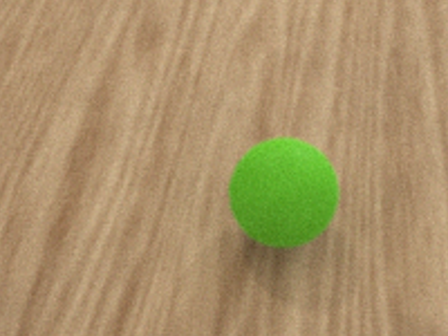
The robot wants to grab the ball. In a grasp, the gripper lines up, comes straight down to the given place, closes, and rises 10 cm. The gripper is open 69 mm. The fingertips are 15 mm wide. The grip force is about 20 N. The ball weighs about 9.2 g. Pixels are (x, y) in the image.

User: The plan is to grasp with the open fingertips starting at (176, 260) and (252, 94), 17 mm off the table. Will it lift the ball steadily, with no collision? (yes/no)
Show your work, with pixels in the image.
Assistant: Way in: clear.
The fingers overlap it by 8 mm from their tips.
They only catch its edge, so the first finger pushes it aside.
Answer: no
